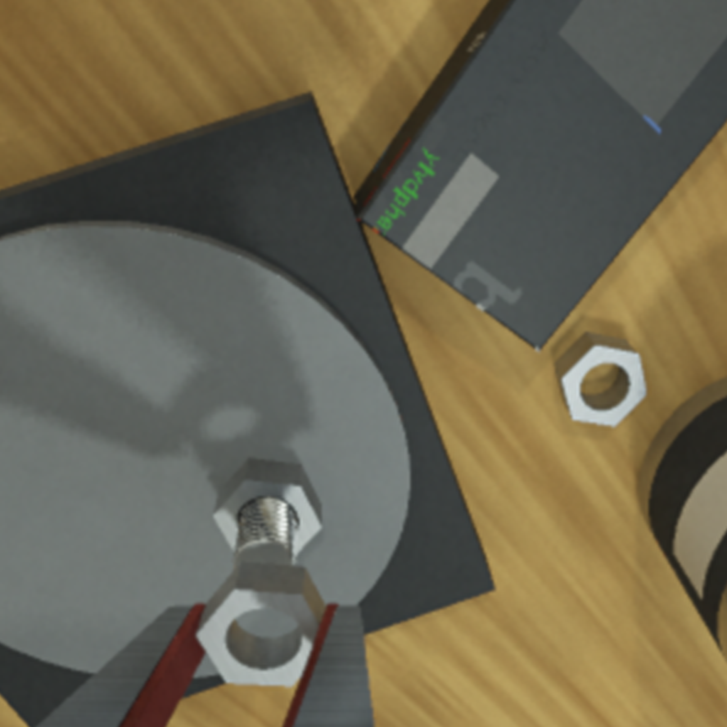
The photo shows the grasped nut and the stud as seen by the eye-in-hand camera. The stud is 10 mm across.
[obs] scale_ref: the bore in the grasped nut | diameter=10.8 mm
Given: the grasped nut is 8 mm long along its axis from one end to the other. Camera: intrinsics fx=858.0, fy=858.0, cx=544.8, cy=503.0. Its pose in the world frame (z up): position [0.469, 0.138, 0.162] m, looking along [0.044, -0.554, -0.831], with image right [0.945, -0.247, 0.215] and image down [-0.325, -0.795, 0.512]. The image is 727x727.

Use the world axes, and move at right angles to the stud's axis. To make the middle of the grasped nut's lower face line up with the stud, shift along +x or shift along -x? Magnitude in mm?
-x, 1.5 mm

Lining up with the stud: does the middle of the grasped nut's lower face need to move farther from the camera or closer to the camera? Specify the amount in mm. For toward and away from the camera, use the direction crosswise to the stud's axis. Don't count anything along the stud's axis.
Farther, 0.5 mm

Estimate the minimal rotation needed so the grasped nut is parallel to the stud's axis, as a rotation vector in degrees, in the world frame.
[6, -1, 0]

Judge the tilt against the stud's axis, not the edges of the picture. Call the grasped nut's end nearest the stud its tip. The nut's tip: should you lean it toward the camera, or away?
toward

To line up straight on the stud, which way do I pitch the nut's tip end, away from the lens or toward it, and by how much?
Toward the lens, 5°

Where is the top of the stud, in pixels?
(263, 564)

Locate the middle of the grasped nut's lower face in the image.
(269, 608)

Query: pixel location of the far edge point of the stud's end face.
(261, 587)

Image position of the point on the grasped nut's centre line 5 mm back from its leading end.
(266, 626)

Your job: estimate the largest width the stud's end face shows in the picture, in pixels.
61 px

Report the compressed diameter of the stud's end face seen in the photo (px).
47 px

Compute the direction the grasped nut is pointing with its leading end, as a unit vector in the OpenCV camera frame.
[-0.20, -0.43, 0.88]

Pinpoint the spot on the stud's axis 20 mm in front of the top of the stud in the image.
(256, 642)

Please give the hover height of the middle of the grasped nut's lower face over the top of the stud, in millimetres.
12.3 mm

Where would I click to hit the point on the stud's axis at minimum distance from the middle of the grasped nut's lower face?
(259, 610)

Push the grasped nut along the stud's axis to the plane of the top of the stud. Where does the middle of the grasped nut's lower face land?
(272, 562)

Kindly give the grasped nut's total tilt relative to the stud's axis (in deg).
6°
